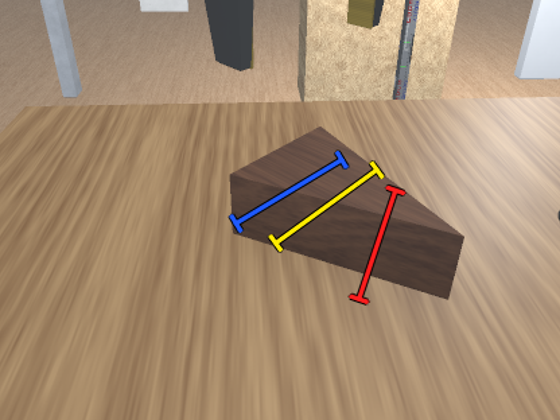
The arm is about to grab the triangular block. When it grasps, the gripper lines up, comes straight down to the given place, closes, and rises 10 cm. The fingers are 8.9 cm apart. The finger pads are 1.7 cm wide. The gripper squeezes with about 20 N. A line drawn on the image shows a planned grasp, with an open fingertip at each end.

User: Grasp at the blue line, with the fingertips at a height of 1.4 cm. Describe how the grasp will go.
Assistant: It's held firmly, and lifts cleanly.
